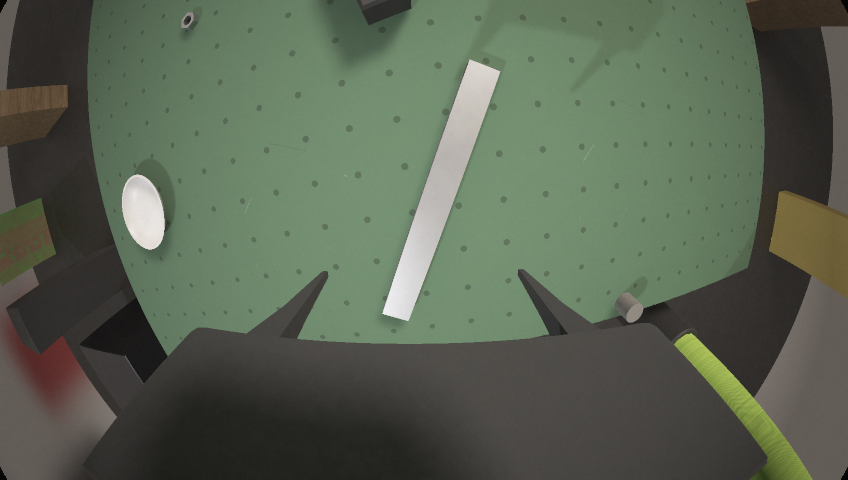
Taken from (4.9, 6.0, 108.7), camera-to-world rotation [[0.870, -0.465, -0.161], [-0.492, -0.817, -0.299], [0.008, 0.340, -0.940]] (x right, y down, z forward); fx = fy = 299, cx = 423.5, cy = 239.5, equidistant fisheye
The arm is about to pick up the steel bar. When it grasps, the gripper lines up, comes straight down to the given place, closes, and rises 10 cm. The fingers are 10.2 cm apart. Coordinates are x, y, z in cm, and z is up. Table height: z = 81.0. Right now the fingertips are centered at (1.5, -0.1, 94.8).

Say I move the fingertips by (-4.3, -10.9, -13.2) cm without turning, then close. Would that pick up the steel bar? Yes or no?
No

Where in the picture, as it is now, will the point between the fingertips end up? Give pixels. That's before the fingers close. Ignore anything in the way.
(437, 315)

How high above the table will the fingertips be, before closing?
0.5 cm
